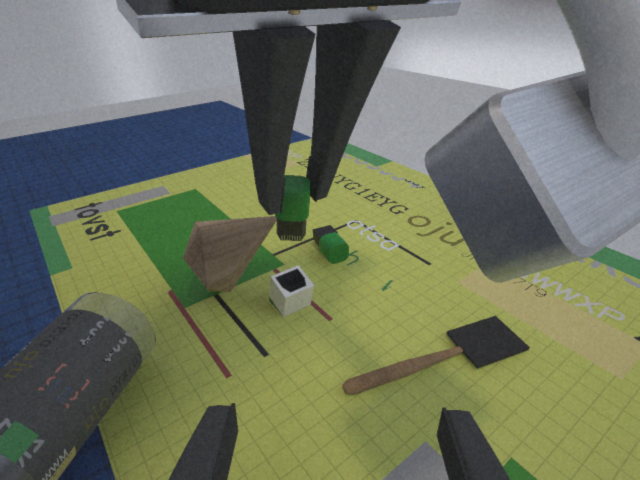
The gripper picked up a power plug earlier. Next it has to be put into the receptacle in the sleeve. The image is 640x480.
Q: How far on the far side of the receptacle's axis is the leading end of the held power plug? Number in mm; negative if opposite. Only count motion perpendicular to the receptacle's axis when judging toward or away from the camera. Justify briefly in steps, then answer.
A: Leading end at x=291, y=232, receptacle at x=292, y=280
Gap along the axis ≈ 47.6 mm
Pushed straight in, it lands at x=285, y=284
Its miss has a component of 3.8 px nearer to the camera
Scale that way ≈ 1.16 px/mm
Offset = 3.8 / 1.16 = 3.3 mm
Final answer: -3.3
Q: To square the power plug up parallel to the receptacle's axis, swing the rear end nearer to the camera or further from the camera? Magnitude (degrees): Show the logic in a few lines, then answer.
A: If it were straight, the power plug would be seen about 46° from end-on
It's seen about 51° from end-on
Its rear end leans 51 - 46 = 5° further from the camera, so its leading end points nearer to the camera
Final answer: nearer, 5°
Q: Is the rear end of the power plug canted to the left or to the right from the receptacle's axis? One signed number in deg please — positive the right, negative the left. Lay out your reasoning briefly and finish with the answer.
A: Leading end at x=291, y=232
30 mm back along its center line: x=292, y=189
If it were straight, that would be at x=295, y=192
The difference has a component of 3.3 px to the left
At about 1.88 px/mm, that's 3.3 / 1.88 = 1.8 mm
Its rear end leans asin(1.8 / 30) = 3° that way, so its leading end points to the right
Final answer: -3
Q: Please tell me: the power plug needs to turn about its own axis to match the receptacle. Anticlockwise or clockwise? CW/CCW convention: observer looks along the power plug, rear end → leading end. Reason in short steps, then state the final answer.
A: Across its leading end, its midline runs from x=276, y=232 to x=305, y=233
Matched to the receptacle, that would run from x=278, y=237 to x=303, y=228
So it's rolled about 32° clockwise
Final answer: anticlockwise
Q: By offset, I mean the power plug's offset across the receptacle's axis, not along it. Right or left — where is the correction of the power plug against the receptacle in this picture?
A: Right
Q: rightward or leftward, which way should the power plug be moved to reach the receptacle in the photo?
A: rightward
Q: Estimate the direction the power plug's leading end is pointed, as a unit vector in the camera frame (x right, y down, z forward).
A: [-0.08, 0.76, 0.65]
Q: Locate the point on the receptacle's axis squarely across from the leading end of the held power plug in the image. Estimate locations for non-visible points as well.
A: x=298, y=229
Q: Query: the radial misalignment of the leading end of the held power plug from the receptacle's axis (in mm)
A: 5.3 mm
